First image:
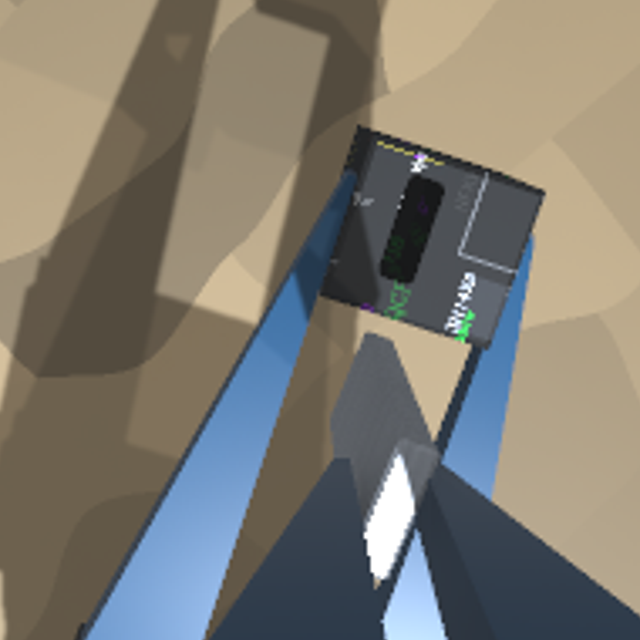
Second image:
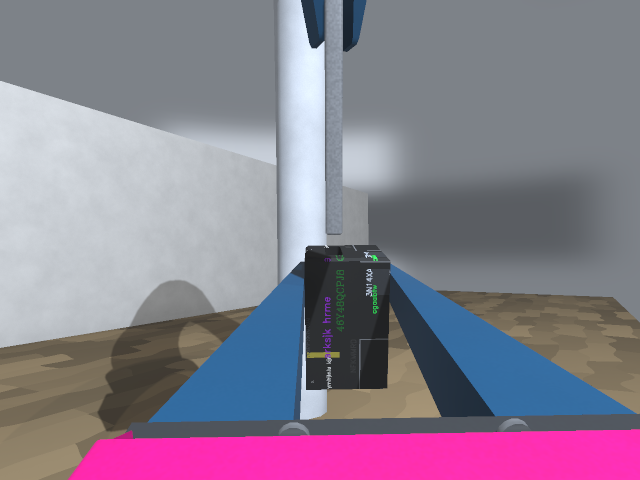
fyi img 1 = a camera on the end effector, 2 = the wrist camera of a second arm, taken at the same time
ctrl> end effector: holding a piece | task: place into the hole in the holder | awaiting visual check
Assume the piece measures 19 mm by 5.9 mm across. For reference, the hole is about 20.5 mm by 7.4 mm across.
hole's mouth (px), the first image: (411, 230)
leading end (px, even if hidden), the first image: (361, 381)
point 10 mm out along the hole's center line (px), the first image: (416, 236)
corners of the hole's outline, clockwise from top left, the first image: (410, 172), (447, 184), (411, 286), (375, 275)
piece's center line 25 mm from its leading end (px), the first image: (369, 415)
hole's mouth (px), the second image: (333, 250)
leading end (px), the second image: (333, 231)
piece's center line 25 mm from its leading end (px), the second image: (333, 162)
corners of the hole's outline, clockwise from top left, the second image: (324, 246), (339, 246), (343, 254), (325, 255)
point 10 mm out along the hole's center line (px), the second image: (333, 228)
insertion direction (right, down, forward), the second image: [0.01, 0.99, 0.17]
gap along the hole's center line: 12.5 mm
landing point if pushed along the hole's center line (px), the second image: (334, 264)
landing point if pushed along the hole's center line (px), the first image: (357, 367)

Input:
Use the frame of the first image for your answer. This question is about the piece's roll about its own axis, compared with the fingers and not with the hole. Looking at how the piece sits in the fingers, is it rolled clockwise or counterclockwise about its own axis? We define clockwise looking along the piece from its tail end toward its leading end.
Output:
clockwise

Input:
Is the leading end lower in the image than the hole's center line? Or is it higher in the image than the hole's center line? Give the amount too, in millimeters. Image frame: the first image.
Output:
26.7 mm lower

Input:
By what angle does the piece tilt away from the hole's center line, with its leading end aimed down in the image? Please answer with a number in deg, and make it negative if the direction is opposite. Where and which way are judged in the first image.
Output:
0

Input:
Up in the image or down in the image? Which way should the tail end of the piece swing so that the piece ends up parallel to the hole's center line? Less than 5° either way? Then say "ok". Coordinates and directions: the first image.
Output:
ok

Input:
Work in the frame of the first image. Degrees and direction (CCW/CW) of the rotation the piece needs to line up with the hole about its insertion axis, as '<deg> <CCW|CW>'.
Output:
3 CCW

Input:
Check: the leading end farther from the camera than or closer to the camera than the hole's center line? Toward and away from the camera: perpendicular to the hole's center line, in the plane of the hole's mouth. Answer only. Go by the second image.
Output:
closer
